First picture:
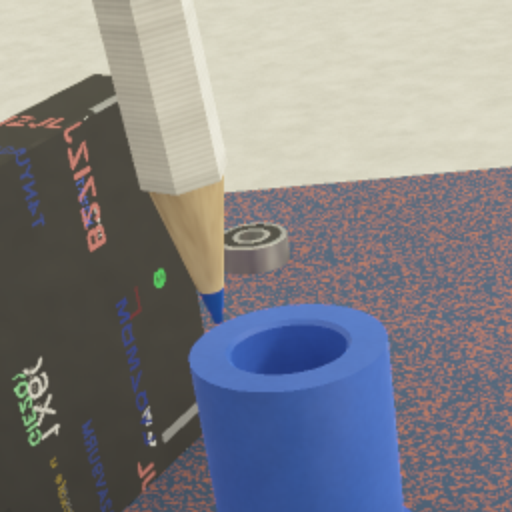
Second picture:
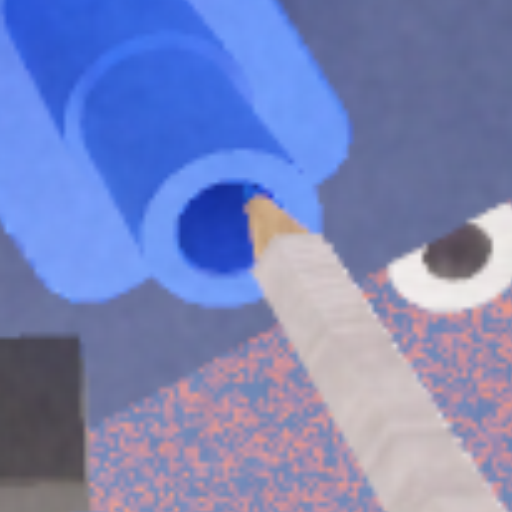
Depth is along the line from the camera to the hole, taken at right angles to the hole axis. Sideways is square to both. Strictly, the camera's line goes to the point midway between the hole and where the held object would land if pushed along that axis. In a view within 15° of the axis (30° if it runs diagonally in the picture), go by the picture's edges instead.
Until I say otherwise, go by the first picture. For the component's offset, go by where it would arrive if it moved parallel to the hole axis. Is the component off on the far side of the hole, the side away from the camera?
Yes
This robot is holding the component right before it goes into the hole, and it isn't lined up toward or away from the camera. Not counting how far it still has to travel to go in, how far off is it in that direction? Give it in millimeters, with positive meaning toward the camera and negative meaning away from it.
-2.2 mm
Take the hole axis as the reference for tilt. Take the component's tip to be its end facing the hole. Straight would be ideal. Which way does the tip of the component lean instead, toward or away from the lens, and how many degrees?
Away from the lens, 3.2°
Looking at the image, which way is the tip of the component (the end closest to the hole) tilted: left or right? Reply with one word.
right
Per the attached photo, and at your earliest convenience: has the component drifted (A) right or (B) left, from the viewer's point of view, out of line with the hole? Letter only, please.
B
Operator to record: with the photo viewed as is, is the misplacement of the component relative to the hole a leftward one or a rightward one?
Leftward
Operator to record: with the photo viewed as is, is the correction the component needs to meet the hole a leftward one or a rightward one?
Rightward
